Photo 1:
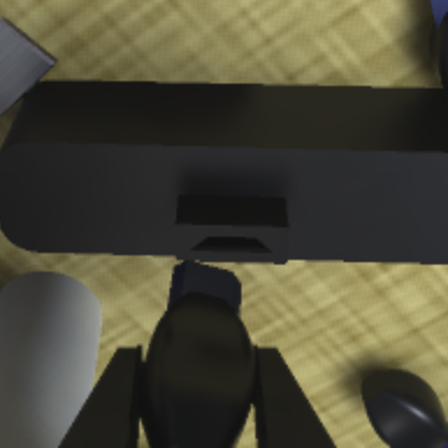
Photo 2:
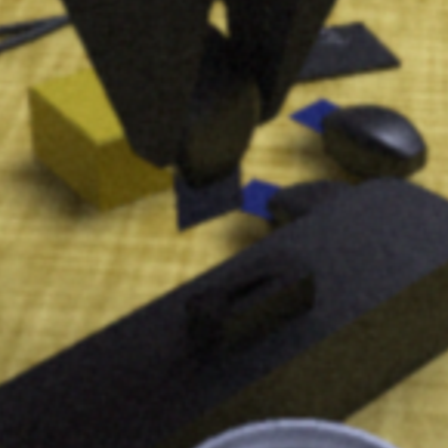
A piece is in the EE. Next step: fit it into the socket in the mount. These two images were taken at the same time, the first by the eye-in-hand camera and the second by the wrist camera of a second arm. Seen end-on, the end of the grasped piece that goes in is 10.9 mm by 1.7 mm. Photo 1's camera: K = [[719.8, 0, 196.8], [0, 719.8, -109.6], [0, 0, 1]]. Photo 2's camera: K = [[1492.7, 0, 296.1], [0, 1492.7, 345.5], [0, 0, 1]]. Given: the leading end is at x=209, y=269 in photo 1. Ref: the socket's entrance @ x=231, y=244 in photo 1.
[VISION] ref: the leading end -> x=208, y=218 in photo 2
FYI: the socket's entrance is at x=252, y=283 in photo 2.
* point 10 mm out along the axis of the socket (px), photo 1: x=232, y=293
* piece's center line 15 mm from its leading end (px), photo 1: x=199, y=357
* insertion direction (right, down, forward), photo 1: [0.04, -0.31, 0.95]
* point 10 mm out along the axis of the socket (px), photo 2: x=252, y=225
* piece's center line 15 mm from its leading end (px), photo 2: x=201, y=125
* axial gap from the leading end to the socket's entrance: 10 mm
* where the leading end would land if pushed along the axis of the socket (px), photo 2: x=208, y=279
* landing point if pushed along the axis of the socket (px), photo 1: x=210, y=219
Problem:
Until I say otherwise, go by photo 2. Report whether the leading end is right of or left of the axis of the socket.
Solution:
left
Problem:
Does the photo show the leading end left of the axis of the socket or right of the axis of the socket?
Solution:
left
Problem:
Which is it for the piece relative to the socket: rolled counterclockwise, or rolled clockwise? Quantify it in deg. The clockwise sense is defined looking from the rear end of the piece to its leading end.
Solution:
13 deg clockwise
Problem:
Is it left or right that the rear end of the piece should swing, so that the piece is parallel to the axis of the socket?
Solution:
right
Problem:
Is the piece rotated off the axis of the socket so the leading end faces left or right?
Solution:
right
